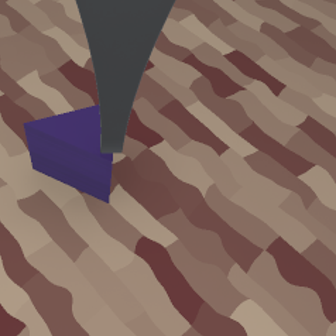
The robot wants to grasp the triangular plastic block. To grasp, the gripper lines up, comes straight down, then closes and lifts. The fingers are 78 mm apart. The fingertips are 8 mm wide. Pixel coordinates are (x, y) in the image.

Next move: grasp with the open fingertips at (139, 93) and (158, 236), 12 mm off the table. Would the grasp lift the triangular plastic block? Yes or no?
No
